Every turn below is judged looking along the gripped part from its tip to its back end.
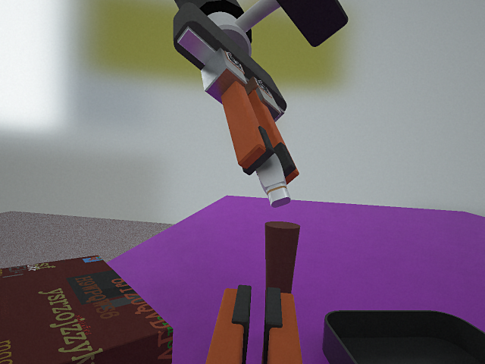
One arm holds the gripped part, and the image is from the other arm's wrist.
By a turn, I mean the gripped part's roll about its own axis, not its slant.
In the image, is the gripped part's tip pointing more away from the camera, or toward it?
Toward

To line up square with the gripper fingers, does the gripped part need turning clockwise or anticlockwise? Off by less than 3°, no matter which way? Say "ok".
Anticlockwise

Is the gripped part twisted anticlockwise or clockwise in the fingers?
Clockwise
